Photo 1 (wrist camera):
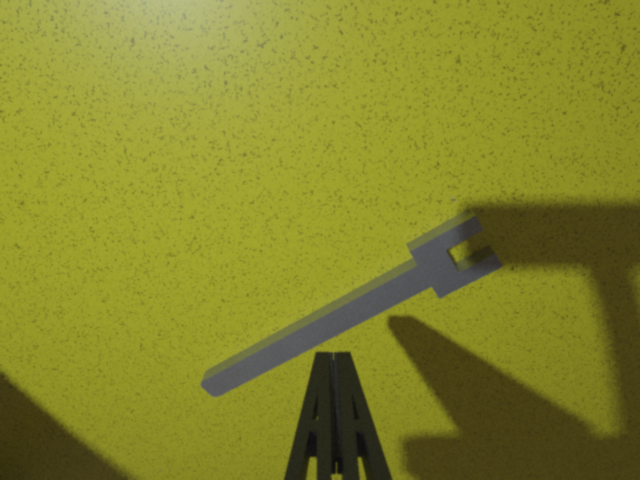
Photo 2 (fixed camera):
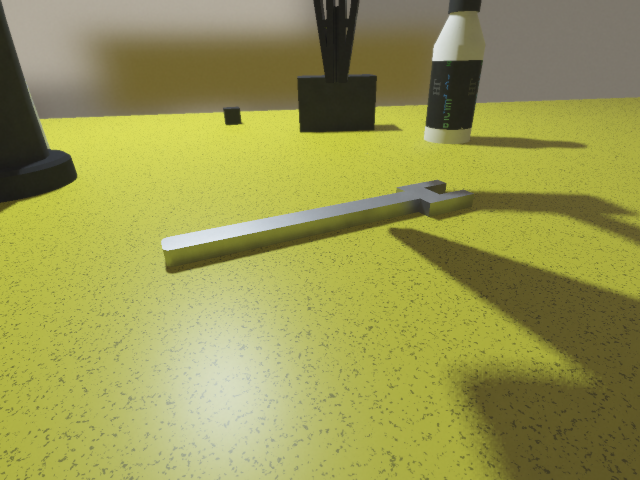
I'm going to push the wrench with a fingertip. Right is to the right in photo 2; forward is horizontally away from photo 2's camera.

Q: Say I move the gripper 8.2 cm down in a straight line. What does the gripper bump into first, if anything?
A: The table
